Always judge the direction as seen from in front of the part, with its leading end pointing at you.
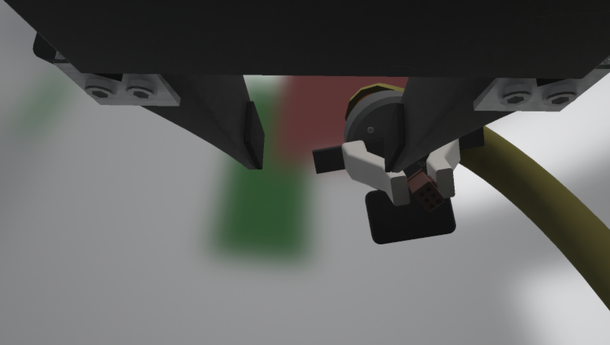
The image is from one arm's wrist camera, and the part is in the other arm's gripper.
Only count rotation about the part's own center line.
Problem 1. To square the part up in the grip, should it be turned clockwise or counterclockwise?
clockwise
